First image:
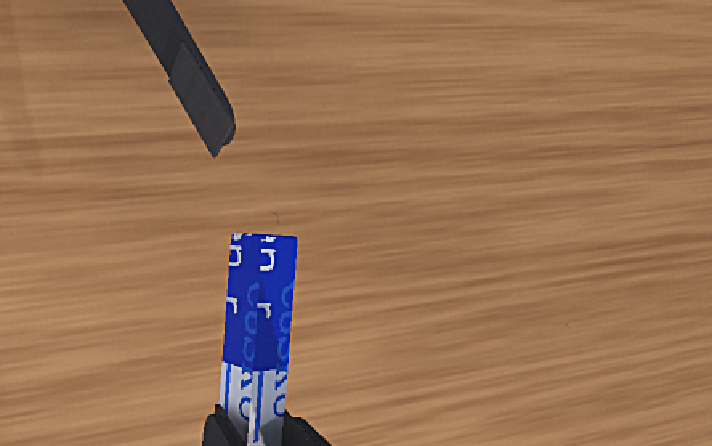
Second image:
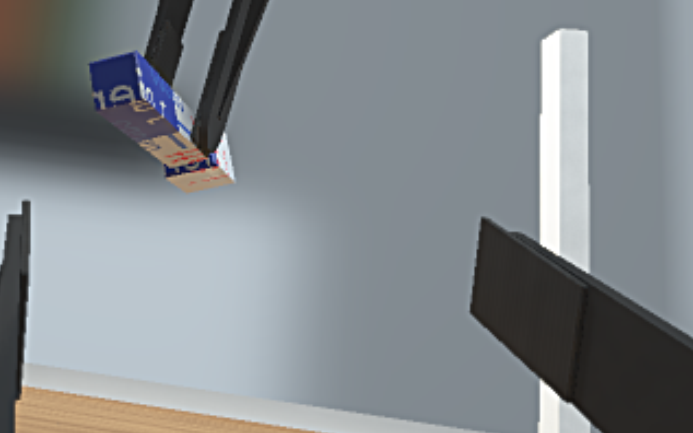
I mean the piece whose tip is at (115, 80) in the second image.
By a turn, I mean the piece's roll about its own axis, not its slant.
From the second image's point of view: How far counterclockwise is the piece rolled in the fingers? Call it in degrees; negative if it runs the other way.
26
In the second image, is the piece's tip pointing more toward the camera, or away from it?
toward
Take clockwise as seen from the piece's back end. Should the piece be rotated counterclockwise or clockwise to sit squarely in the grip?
counterclockwise
